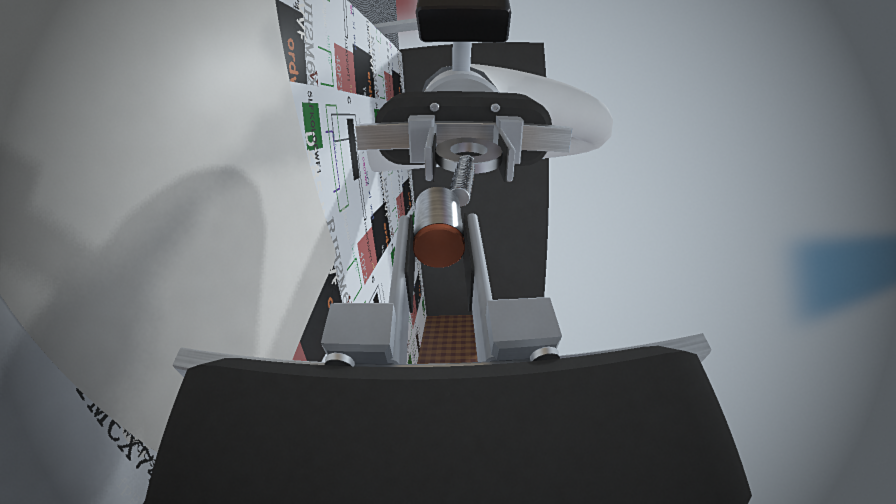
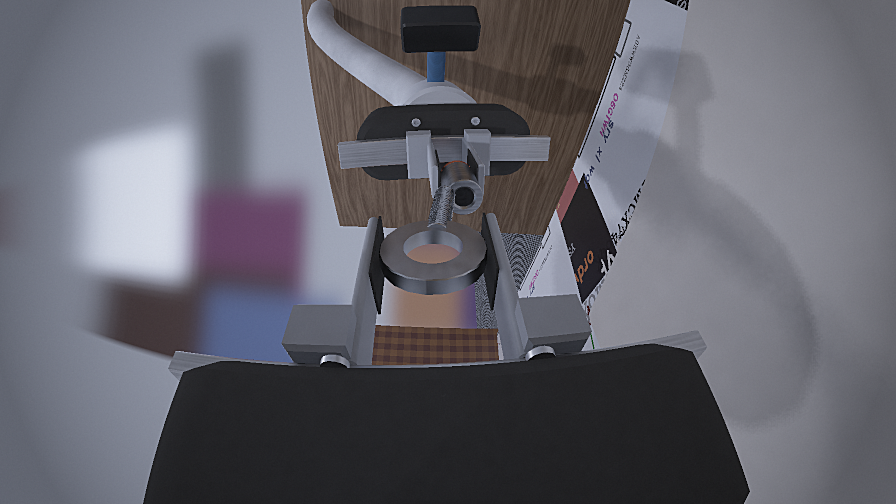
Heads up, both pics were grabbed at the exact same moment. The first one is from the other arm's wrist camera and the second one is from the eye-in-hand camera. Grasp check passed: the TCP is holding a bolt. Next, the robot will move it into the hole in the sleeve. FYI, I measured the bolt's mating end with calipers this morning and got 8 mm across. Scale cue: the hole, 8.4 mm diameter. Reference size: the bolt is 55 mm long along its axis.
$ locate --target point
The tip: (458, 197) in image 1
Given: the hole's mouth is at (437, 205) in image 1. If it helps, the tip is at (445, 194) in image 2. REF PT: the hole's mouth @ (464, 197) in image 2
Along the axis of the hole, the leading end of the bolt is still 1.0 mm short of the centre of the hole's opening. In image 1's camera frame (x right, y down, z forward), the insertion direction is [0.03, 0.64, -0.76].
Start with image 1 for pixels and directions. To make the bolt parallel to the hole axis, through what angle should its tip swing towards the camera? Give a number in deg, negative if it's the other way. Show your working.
Tip at (458, 197)
50 mm back along its center line: (470, 145)
If it were straight, that would be at (451, 144)
The difference has a component of 1.8 px further from the camera
At about 1.91 px/mm, that's 1.8 / 1.91 = 0.9 mm
Its rear end leans asin(0.9 / 50) = 1° that way, so its tip points nearer to the camera
=> -1
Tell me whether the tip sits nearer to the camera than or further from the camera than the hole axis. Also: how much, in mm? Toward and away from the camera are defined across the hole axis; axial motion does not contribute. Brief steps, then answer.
Image 1: tip at (458, 197), hole at (437, 205)
Image 2: tip at (445, 194), hole at (464, 197)
Let g be the gap along the axis, d the offset away from image 1's camera, and s the offset to the right in image 1
s ≈ 7.6 mm
In image 1 it looks 2.5 mm out along the axis: 0.54 g - 0.84 d + 0.05 s = 2.5
In image 2 it looks -3.6 mm out along the axis: 0.44 g + 0.83 d - 0.34 s = -3.6
Solving: g = 1.1 mm, d = -1.8 mm
=> 1.8 mm nearer
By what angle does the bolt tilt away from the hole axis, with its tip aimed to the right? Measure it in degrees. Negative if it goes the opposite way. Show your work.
Tip at (458, 197)
50 mm back along its center line: (470, 145)
If it were straight, that would be at (451, 144)
The difference has a component of 19.1 px to the right
At about 2.09 px/mm, that's 19.1 / 2.09 = 9.1 mm
Its rear end leans asin(9.1 / 50) = 10° that way, so its tip points to the left
=> -10
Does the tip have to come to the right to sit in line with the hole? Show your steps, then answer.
Tip at (458, 197), hole at (437, 205)
Gap along the axis ≈ 1.0 mm
Pushed straight in, it lands at (459, 199)
Its miss has a component of 21.9 px to the right
Scale that way ≈ 2.87 px/mm
Offset = 21.9 / 2.87 = 7.6 mm
=> no
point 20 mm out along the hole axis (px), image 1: (436, 178)
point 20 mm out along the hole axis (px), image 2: (472, 222)
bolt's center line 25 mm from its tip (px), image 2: (438, 227)
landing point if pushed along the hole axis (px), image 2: (444, 193)
